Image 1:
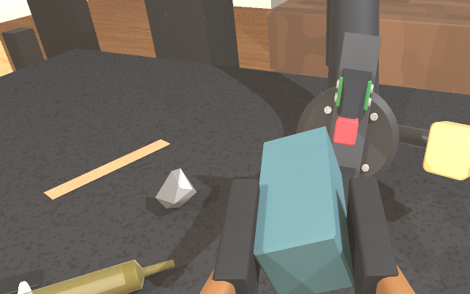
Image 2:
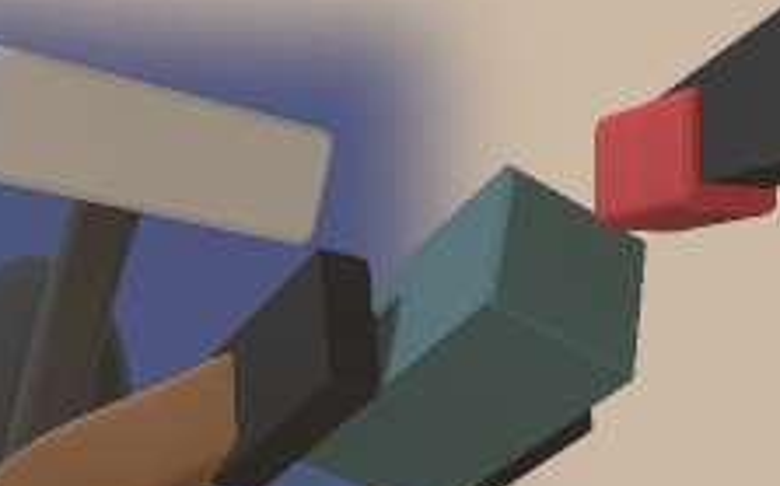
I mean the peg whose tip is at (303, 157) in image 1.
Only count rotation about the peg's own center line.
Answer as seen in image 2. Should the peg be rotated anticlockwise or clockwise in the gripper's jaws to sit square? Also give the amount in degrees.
16° anticlockwise
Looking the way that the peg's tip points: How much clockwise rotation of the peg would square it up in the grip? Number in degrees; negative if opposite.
16
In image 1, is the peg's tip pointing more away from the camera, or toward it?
Away
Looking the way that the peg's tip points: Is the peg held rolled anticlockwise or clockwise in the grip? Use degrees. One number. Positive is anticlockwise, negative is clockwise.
16
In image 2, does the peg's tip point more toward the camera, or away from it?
Toward
